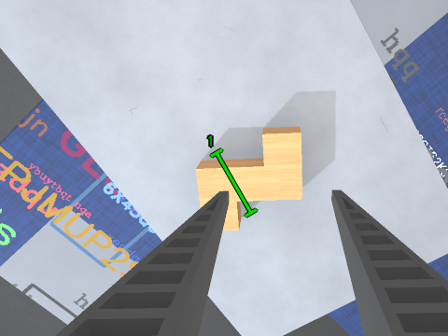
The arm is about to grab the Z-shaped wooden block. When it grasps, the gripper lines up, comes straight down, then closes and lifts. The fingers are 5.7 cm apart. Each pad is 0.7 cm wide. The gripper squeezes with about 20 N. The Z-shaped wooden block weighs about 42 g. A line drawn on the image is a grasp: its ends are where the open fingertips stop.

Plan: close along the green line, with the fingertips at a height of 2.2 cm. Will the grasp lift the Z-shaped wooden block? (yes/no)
no
